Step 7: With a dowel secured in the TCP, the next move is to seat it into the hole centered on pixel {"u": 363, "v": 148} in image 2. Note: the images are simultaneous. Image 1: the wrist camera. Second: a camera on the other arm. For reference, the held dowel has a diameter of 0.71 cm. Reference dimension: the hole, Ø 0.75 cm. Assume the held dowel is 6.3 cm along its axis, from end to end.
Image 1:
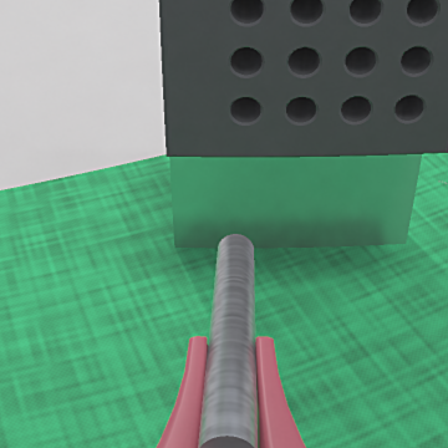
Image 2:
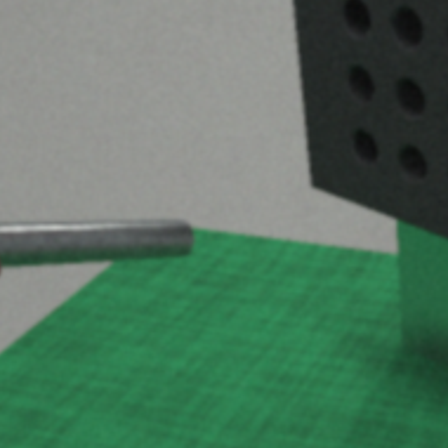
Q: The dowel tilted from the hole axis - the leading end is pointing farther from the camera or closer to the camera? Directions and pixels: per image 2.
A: Farther
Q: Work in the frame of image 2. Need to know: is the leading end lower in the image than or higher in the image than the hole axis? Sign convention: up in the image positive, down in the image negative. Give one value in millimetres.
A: -2.5
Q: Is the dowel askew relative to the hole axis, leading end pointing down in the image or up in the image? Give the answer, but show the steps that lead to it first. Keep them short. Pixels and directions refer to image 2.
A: Leading end at [182, 238]
30 mm back along its center line: [20, 244]
If it were straight, that would be at [27, 304]
The difference has a component of 58.0 px up in the image
At about 6.39 px/mm, that's 58.0 / 6.39 = 9.1 mm
Its rear end leans asin(9.1 / 30) = 18° that way, so its leading end points down in the image
Answer: Down
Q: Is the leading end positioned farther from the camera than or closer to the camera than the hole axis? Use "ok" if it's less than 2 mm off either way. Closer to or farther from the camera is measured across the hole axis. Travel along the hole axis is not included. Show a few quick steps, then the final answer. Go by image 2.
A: Image 2: leading end at [182, 238], hole at [363, 148]
Image 1: leading end at [235, 250], hole at [245, 111]
Let g be the gap along the axis, d the offset away from image 2's camera, and s the offset downward in image 2
s ≈ 2.5 mm
In image 2 it looks 36.9 mm out along the axis: 0.77 g + 0.64 d - 0.01 s = 36.9
In image 1 it looks -2.7 mm across the axis (right is positive): -0.89 d + 0.46 s = -2.7
Solving: g = 44.4 mm, d = 4.3 mm
Answer: Farther
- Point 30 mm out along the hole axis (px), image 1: [247, 188]
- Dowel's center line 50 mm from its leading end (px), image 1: [229, 398]
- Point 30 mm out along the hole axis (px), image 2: [251, 194]
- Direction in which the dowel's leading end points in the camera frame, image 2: [0.63, -0.08, 0.78]
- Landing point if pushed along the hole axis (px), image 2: [356, 164]
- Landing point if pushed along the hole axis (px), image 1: [235, 125]
